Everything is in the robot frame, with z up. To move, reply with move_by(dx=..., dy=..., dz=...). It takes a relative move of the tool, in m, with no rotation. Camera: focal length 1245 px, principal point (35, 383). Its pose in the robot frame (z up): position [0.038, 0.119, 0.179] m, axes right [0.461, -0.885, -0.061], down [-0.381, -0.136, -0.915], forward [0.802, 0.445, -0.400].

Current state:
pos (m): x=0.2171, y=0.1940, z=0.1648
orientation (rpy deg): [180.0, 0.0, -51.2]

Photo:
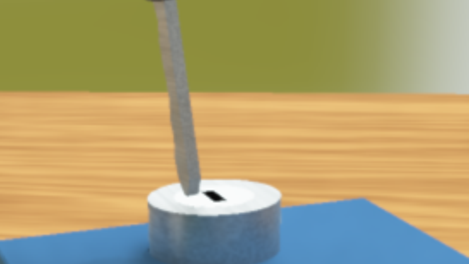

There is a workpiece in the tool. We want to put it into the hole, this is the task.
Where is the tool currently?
x=0.2171, y=0.1940, z=0.1648

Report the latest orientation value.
[180.0, 0.0, -51.2]
